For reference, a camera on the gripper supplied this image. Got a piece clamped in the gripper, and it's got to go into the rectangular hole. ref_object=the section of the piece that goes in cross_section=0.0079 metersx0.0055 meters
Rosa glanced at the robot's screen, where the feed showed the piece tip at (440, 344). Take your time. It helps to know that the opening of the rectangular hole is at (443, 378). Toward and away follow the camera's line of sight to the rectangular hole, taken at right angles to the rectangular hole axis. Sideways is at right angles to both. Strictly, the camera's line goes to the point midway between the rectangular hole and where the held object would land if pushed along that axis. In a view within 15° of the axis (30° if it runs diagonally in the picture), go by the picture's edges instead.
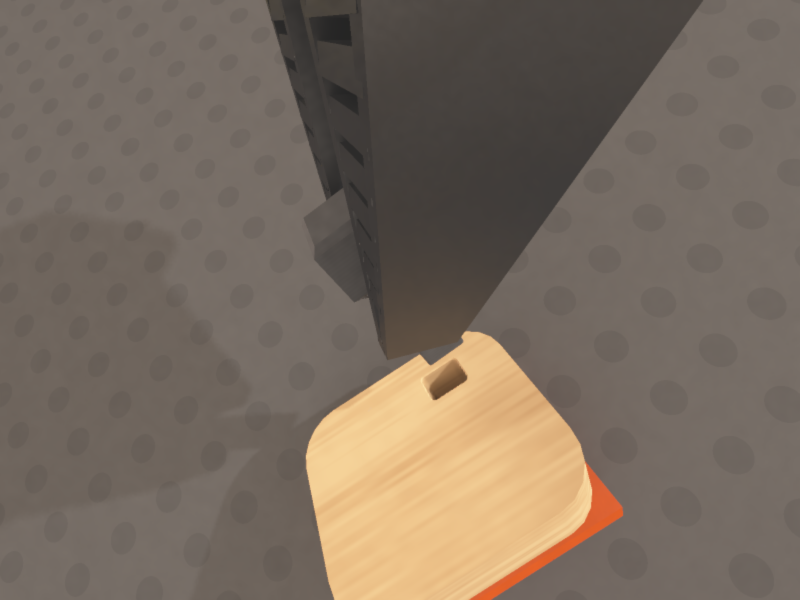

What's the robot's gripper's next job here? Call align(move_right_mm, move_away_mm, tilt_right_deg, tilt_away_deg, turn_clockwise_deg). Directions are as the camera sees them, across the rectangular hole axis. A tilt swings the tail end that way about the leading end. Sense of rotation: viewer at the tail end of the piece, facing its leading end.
align(-3.3, 0.5, 4, -2, 0)
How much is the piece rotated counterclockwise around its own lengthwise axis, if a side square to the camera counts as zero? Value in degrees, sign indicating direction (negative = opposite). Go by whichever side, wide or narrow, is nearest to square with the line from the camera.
-3
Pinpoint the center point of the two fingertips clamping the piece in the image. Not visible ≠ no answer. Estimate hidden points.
(400, 311)
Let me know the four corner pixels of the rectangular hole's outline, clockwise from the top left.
(420, 378), (454, 357), (468, 378), (432, 401)
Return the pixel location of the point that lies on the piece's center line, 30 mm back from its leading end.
(352, 232)
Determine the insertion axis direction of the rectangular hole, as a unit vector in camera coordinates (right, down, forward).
[0.41, 0.62, 0.67]
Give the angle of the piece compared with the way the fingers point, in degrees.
31°
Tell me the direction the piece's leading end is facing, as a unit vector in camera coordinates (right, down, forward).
[0.48, 0.59, 0.65]
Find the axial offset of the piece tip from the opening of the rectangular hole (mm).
10 mm
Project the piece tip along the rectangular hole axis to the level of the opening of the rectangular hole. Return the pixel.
(457, 371)
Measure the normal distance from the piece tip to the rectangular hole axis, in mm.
3 mm
